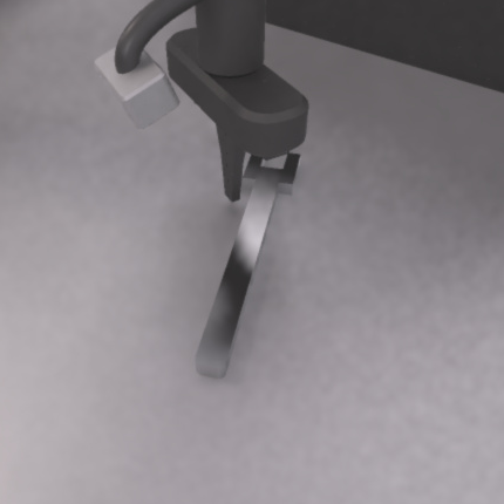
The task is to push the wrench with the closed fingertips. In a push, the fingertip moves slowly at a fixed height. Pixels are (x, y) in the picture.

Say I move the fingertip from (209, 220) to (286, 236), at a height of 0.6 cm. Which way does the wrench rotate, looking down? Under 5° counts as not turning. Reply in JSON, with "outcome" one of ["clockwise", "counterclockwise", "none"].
{"outcome": "clockwise"}
